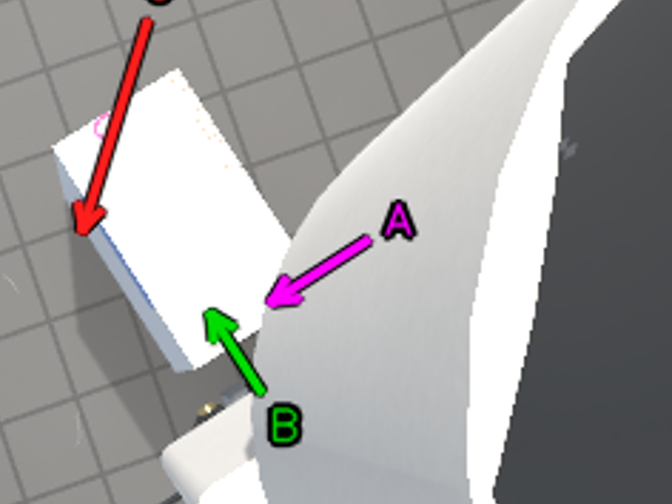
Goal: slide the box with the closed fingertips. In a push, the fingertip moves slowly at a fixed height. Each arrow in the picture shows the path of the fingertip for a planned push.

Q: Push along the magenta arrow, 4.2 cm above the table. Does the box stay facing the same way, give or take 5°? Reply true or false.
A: false
